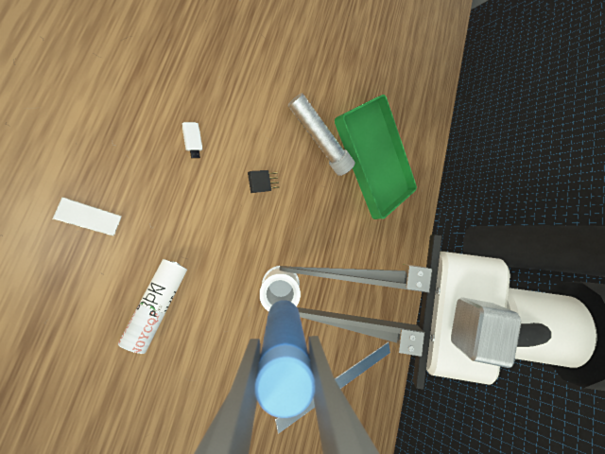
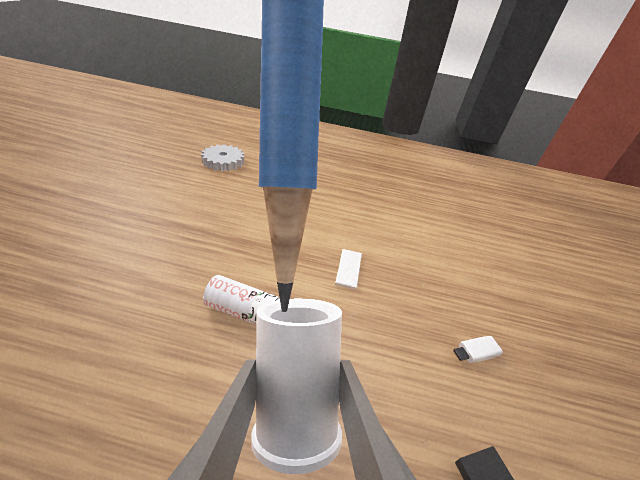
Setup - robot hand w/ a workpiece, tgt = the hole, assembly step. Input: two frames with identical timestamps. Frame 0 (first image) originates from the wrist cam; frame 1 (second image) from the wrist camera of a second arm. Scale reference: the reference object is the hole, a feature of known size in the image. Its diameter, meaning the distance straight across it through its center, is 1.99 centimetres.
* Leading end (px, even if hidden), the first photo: (283, 302)
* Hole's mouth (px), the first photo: (280, 294)
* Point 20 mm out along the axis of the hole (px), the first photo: (279, 300)
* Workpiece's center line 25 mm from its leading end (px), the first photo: (283, 309)
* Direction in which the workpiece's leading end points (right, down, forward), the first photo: [-0.06, 0.04, 1.00]
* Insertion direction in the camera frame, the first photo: [-0.06, 0.02, 1.00]
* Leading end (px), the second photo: (284, 311)
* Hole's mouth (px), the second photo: (299, 310)
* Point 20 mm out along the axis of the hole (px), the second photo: (300, 252)
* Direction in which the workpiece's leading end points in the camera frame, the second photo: [-0.04, 0.99, 0.12]
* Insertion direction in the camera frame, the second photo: [-0.03, 0.99, 0.11]
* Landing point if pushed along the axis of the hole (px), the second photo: (284, 313)
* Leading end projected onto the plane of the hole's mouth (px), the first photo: (283, 301)

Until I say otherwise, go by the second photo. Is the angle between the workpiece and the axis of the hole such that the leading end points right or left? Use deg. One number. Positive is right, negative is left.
-1

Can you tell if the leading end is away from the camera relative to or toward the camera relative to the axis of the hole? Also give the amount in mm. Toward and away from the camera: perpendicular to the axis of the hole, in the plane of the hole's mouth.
2.9 mm toward

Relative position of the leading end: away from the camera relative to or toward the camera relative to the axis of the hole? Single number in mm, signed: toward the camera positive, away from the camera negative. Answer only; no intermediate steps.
2.9
